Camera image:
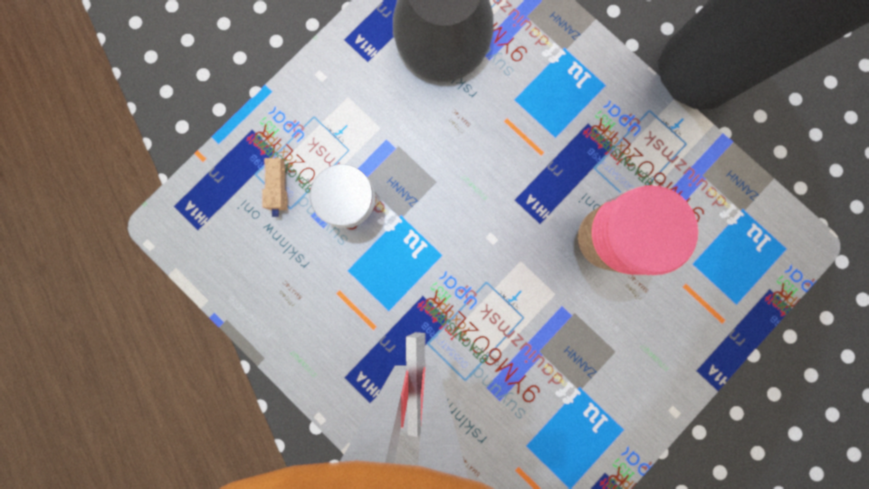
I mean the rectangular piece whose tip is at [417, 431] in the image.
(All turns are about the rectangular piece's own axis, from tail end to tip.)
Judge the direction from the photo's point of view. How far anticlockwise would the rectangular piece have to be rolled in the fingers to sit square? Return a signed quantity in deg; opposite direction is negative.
25
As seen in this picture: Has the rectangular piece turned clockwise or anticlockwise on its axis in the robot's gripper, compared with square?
Clockwise
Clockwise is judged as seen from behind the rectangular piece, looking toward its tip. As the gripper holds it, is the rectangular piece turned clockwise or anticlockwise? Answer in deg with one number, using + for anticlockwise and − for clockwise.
-25
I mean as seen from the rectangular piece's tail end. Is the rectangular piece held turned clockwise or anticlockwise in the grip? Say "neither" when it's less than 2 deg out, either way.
Clockwise
